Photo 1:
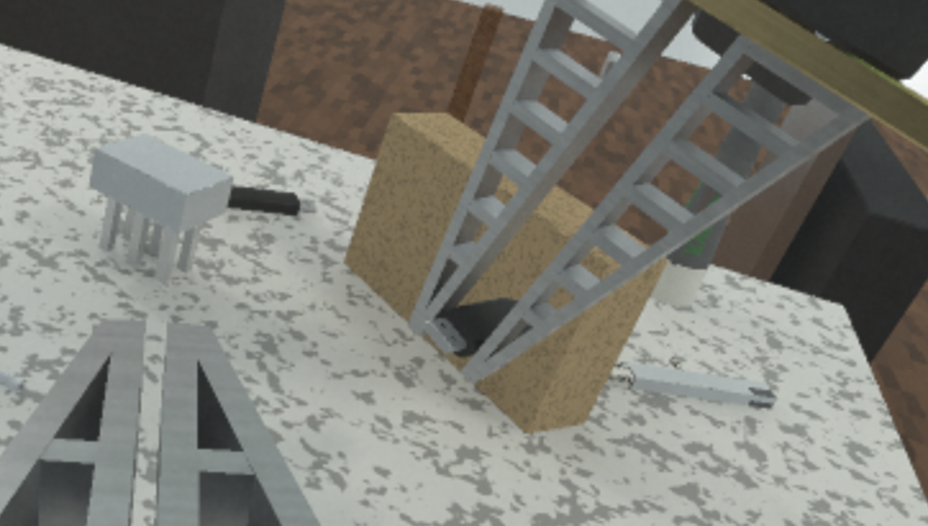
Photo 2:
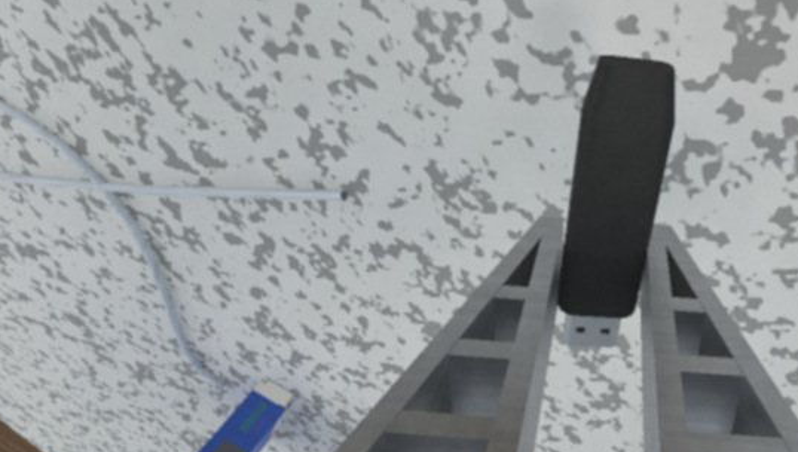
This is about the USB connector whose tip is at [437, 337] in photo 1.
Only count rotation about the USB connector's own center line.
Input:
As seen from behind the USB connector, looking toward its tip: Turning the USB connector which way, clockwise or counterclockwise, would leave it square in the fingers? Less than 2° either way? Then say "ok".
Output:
clockwise
